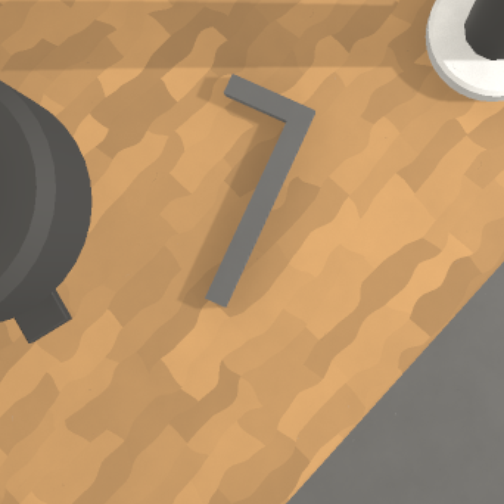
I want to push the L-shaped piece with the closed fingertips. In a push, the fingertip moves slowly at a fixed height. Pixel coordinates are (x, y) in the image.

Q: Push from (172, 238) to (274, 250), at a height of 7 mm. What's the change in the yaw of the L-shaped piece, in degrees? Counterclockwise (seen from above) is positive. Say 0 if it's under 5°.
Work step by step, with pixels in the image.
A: In the image, it goes mostly right.
The center of mass is at (261, 177).
The push's line passes below the center of mass.
Pushing right, below the center of mass, turns it counterclockwise.
Answer: 24
